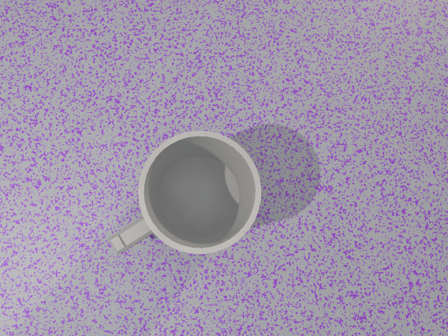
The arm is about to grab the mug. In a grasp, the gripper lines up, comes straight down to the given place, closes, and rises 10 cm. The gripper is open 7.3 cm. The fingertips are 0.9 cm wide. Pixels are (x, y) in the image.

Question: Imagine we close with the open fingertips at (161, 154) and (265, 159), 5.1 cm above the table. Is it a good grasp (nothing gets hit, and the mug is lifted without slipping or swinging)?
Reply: No
